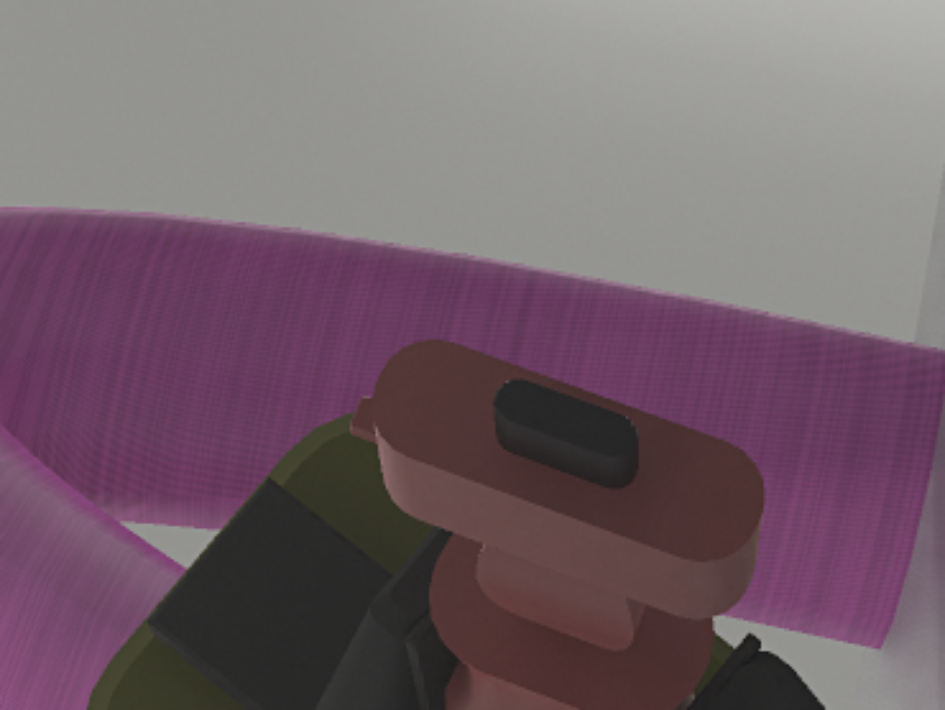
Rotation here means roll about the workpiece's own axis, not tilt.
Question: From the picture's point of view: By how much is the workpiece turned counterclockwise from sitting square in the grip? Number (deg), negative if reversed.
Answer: 18
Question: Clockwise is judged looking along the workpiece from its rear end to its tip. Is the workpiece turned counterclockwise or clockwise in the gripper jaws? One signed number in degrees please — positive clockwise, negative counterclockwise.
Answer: 18
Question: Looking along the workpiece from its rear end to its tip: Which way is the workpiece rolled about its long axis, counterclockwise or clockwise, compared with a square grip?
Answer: Clockwise
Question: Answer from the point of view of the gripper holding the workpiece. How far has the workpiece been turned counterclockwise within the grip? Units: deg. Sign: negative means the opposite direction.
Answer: -18
